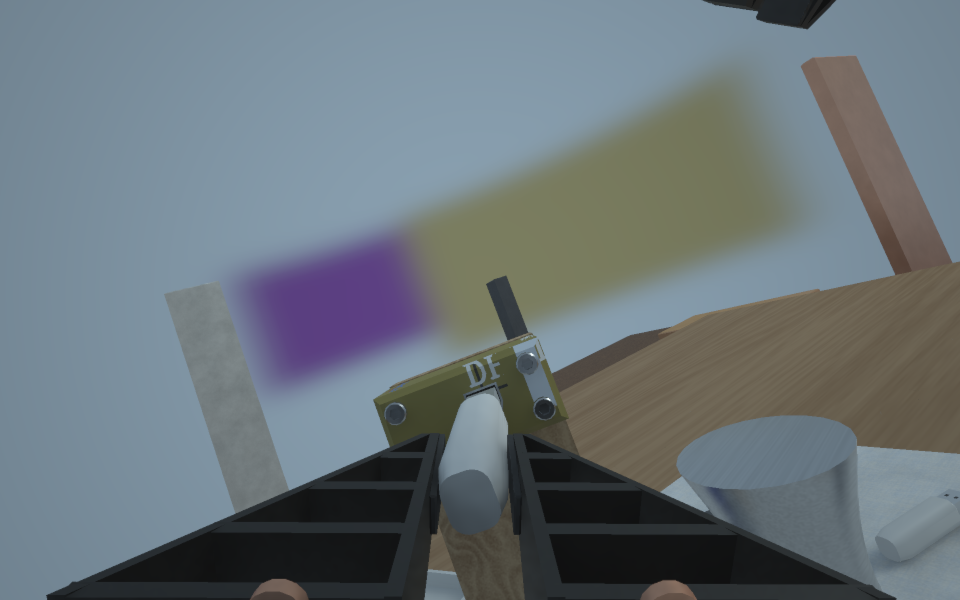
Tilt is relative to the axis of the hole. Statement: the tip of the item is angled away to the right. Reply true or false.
true
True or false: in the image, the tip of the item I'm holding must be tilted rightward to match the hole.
False
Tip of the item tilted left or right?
Right
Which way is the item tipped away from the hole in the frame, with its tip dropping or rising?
rising
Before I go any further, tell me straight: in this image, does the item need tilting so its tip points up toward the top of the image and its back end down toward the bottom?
No
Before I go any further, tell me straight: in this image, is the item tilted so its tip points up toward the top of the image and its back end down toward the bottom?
Yes
